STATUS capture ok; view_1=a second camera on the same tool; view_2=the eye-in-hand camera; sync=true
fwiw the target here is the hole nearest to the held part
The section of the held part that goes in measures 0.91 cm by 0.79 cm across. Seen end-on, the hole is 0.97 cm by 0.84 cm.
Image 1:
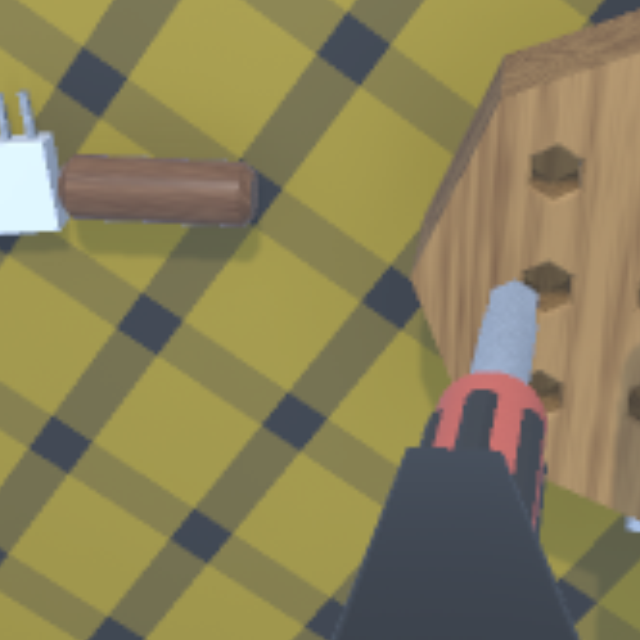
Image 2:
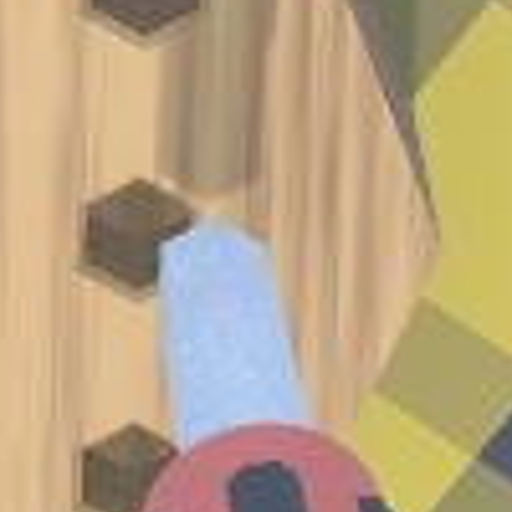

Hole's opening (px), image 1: [546, 289]
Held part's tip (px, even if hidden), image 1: [514, 302]
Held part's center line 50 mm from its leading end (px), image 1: [486, 446]
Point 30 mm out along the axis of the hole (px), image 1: [547, 365]
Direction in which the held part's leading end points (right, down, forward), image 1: [0.12, -0.37, 0.92]
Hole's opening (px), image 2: [138, 238]
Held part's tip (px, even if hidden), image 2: [210, 269]
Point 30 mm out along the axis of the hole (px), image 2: [135, 407]
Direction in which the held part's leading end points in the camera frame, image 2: [-0.12, -0.37, 0.92]
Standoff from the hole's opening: 6.1 mm
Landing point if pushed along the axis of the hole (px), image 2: [209, 237]
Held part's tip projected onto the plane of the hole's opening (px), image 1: [514, 288]

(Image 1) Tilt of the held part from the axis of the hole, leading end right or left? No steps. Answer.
Right

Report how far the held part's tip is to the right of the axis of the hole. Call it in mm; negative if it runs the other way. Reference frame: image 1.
-5.6

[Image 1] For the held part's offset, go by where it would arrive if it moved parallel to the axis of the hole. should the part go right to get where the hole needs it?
yes

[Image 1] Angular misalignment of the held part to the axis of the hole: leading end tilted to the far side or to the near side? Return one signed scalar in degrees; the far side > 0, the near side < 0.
0
